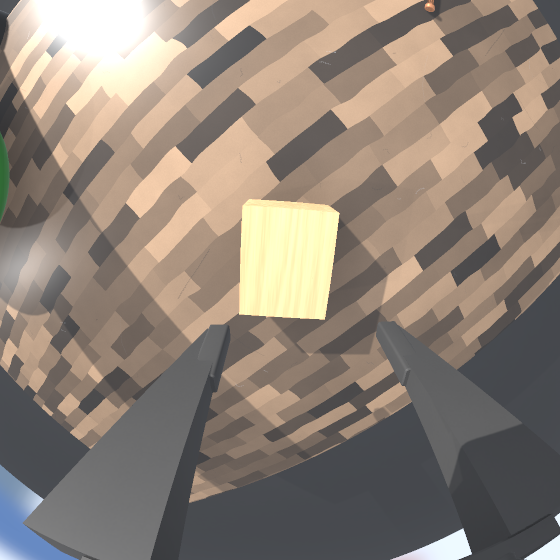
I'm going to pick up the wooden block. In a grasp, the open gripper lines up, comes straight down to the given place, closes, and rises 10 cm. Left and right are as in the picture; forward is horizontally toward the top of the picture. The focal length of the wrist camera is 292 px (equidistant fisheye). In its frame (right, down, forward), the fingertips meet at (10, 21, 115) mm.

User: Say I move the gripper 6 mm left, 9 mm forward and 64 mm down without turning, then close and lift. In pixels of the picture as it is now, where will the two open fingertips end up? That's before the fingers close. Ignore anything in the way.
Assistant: (235, 262) and (335, 261)

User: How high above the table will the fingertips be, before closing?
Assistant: 29 mm

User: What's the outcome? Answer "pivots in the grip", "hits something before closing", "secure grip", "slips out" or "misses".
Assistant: secure grip

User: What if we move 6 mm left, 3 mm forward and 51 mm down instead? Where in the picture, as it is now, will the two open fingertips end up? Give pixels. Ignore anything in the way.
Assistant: (233, 279) and (340, 278)

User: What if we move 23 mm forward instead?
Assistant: (225, 278) and (384, 277)

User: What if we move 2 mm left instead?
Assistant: (226, 332) and (372, 329)

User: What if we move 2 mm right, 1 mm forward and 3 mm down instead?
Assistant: (235, 327) and (378, 324)
